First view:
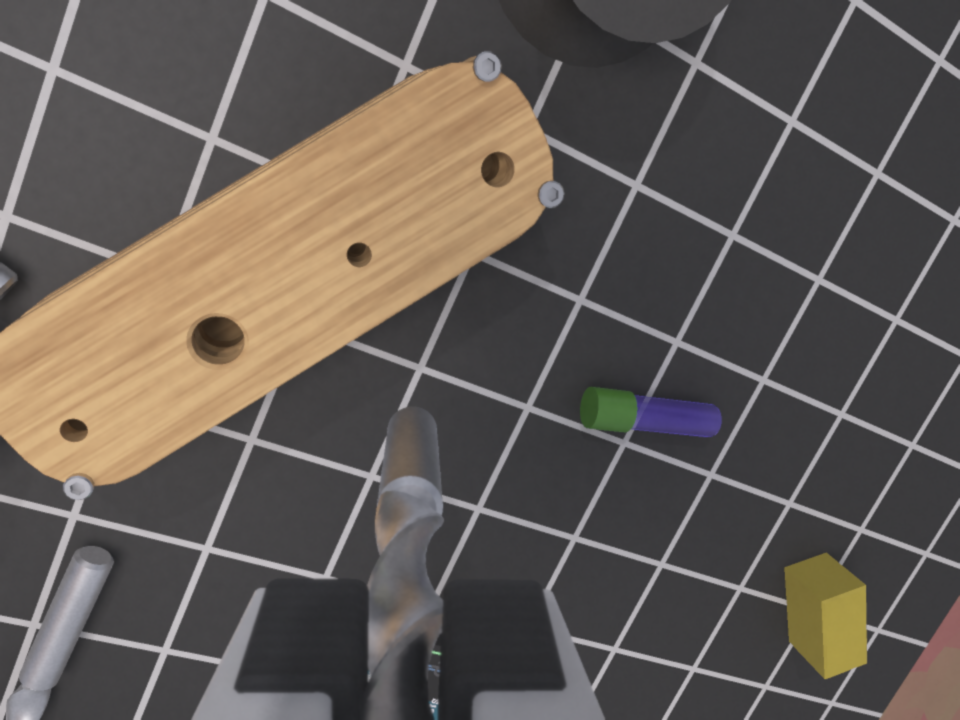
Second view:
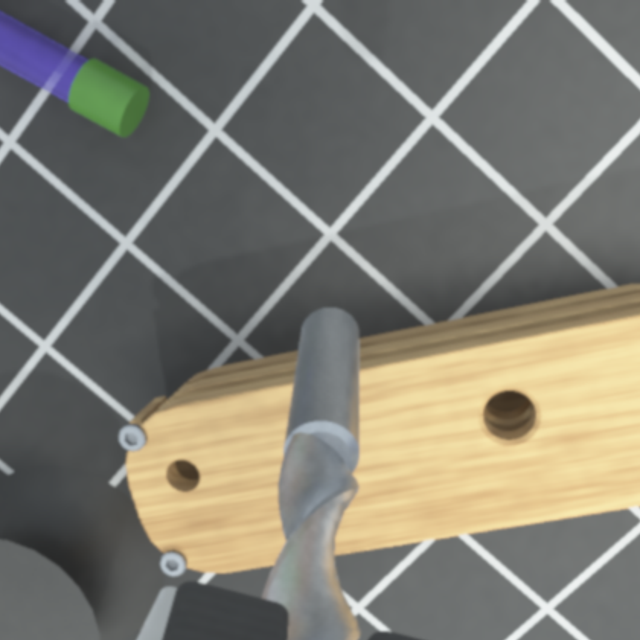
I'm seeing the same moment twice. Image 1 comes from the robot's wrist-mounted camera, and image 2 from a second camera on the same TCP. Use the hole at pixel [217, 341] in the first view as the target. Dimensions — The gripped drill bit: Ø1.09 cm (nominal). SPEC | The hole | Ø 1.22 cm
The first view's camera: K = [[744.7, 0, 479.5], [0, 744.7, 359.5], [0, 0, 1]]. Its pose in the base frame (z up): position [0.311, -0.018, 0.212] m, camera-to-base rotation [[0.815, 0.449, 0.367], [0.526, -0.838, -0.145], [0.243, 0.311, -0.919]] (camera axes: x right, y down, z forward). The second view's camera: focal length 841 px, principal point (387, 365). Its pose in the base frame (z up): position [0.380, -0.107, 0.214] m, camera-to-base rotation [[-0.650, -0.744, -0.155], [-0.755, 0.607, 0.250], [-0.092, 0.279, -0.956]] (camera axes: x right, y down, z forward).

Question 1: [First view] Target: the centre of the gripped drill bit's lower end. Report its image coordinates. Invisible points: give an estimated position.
(412, 428)

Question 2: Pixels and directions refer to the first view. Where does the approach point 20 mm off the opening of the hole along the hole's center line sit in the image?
(210, 368)

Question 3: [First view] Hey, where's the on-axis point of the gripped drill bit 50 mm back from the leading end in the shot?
(409, 521)

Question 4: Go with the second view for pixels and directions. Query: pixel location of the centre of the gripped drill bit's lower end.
(330, 332)

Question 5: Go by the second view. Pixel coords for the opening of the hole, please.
(509, 416)

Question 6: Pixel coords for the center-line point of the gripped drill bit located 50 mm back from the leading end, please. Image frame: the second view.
(319, 477)

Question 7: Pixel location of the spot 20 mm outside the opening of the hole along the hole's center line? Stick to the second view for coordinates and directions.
(514, 449)

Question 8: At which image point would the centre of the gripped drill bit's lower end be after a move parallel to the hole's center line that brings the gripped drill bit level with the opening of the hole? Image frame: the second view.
(350, 301)

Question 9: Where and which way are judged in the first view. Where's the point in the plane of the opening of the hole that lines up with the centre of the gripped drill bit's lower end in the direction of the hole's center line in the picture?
(394, 384)

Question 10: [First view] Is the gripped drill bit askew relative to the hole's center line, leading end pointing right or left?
Right

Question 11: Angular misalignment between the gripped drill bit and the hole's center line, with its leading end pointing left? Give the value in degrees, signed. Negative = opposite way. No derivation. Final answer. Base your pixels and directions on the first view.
-9

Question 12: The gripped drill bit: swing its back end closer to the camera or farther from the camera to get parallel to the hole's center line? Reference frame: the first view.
Farther

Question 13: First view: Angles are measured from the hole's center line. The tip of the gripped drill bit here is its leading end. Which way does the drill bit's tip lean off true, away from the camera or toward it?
Away

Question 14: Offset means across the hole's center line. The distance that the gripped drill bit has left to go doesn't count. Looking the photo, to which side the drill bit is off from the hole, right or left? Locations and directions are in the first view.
Right

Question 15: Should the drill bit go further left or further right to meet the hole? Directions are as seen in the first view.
left

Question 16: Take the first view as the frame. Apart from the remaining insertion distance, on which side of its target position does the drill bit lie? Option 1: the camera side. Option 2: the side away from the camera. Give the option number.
2

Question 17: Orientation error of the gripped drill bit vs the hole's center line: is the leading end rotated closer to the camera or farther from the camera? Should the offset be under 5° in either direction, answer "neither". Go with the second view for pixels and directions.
Closer

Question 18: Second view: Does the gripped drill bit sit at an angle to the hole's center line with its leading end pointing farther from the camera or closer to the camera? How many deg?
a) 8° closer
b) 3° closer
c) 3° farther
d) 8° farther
a

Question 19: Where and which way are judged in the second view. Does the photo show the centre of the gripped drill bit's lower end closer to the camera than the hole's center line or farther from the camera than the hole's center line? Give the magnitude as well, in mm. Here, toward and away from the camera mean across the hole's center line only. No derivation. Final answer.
Closer, 21 mm
